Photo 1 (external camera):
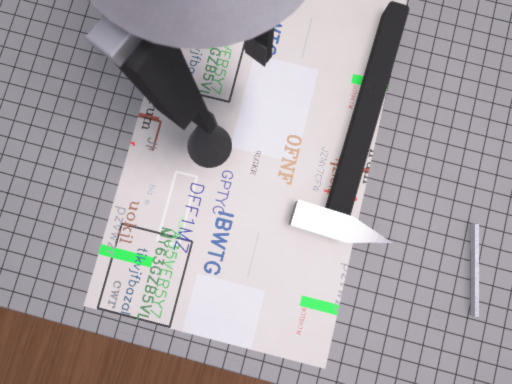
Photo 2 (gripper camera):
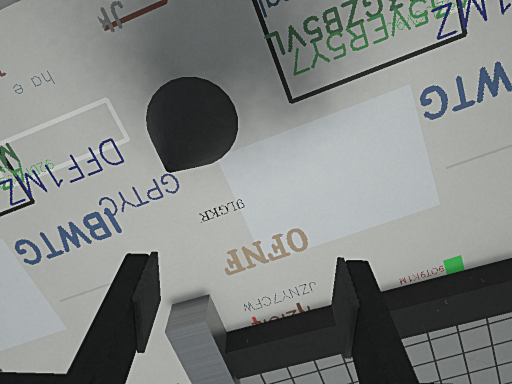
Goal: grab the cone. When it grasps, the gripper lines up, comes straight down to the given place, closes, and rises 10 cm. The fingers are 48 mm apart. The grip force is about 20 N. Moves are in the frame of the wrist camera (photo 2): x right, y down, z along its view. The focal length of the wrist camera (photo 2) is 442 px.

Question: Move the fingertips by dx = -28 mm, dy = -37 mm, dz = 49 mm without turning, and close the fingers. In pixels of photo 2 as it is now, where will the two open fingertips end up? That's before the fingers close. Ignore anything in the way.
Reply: [116, 155] and [240, 160]

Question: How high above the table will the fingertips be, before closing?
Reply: 41 mm

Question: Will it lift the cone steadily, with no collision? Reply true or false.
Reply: true

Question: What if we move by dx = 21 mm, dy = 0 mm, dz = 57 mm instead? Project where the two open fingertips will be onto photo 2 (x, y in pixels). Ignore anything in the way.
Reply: [241, 249] and [360, 252]

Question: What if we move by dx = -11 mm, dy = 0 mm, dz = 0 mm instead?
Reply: [118, 275] and [293, 281]

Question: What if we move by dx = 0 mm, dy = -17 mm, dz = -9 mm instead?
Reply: [152, 215] and [339, 221]

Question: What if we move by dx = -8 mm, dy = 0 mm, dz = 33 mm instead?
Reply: [156, 257] and [293, 262]

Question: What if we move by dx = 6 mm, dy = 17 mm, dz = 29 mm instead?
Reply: [196, 309] and [337, 313]

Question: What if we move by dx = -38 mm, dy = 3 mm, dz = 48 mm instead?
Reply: [86, 260] and [212, 264]

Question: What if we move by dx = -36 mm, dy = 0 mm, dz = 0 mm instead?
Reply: [30, 275] and [205, 281]

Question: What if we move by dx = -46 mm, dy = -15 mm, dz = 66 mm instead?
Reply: [84, 210] and [197, 214]
